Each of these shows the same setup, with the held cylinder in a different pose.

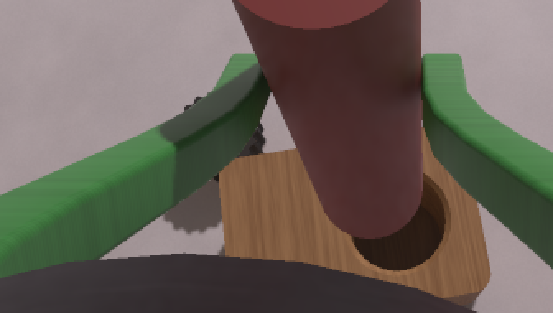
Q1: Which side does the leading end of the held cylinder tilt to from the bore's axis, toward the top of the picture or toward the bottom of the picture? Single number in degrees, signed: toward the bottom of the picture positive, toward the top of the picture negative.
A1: 4
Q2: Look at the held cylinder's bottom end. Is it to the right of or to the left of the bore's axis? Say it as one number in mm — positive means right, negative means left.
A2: -5.4
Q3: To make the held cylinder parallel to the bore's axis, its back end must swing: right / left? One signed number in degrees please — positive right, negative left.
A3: 1
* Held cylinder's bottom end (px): (370, 186)
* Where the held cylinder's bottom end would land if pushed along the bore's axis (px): (379, 225)

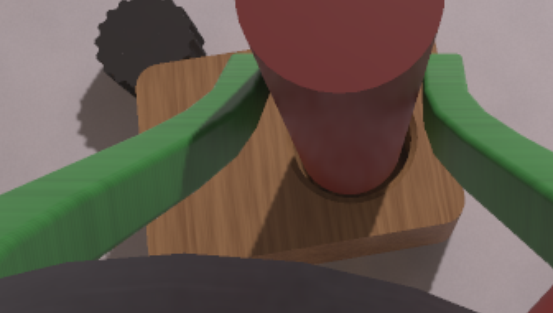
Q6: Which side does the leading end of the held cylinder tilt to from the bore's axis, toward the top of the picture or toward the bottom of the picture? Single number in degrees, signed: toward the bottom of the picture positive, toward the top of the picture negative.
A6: -3
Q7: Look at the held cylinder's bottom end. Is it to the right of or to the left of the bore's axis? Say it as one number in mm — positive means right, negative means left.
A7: 0.0
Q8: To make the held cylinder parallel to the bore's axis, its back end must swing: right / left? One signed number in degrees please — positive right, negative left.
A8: -3
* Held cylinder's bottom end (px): (350, 142)
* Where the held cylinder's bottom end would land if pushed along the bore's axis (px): (351, 146)

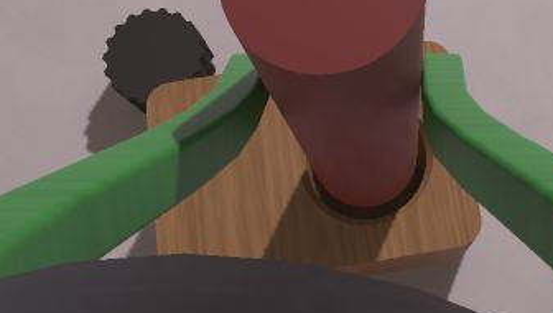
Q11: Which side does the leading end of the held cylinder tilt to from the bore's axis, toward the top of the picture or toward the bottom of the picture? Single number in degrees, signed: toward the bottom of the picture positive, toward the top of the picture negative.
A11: 0
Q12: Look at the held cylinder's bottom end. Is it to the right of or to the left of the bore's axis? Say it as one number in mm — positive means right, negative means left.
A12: 0.0
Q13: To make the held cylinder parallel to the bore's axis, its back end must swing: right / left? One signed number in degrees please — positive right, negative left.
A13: 0
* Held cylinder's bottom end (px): (365, 155)
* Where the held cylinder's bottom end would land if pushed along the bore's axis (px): (365, 157)

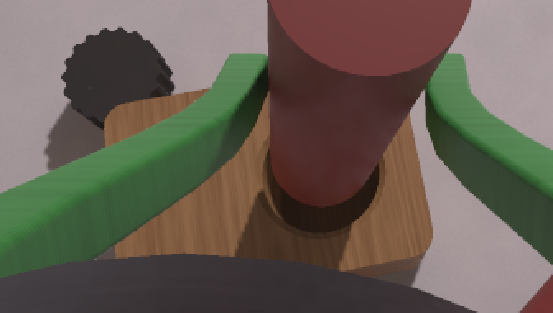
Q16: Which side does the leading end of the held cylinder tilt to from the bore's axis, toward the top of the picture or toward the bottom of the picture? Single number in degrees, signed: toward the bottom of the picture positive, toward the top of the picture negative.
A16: 0
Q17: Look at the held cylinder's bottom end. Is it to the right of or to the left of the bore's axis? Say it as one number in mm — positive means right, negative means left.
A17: 1.2
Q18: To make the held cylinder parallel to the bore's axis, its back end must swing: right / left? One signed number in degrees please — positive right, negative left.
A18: -7
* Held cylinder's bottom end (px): (322, 154)
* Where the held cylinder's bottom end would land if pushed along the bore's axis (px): (325, 162)

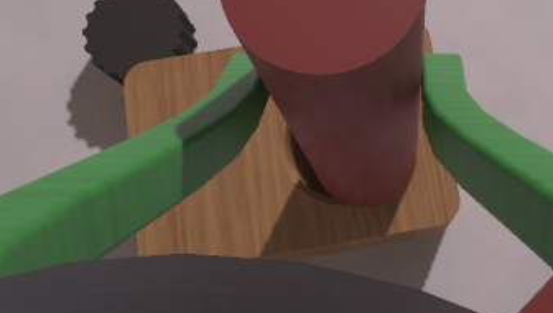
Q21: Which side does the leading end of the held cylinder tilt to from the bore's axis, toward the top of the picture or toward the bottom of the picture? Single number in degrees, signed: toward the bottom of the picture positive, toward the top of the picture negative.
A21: 3
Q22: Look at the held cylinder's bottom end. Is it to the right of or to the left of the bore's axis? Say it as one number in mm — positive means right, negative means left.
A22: 5.5
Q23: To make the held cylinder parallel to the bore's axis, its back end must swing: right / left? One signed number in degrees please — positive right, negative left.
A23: 0
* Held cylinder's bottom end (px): (365, 155)
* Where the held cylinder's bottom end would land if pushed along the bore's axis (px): (365, 155)

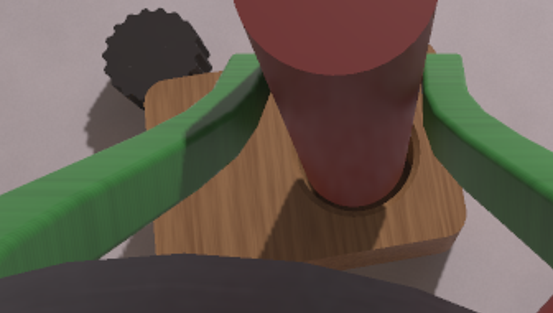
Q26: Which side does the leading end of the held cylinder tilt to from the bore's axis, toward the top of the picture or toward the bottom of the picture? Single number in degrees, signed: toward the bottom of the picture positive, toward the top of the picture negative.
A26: 0
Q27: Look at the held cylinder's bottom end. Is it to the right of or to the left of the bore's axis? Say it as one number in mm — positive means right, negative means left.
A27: 0.3
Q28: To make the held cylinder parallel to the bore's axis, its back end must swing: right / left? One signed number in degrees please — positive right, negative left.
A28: -2
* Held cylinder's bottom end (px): (354, 154)
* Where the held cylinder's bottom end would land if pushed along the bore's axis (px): (356, 162)

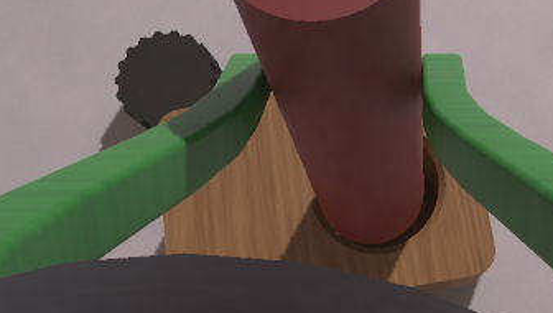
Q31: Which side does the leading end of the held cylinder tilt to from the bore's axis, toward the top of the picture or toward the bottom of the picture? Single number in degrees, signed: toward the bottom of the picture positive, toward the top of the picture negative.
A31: 8
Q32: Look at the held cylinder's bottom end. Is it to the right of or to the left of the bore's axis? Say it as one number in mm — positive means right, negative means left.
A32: -1.4
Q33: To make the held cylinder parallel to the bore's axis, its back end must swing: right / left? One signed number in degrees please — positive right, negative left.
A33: 0
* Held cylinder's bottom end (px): (371, 191)
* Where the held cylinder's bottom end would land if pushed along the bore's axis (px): (372, 193)

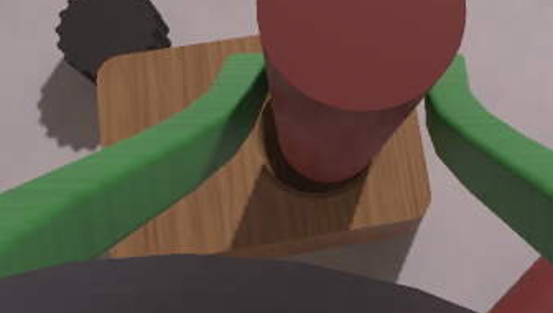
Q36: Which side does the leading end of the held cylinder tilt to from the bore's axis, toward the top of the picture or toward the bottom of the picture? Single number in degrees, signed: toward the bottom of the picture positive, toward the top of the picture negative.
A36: -4
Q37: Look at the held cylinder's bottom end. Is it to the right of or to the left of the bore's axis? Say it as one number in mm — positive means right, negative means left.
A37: 3.3
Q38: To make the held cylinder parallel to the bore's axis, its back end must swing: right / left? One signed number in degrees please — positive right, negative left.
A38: -5
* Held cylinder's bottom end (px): (329, 130)
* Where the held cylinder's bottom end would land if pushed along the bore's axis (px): (329, 132)
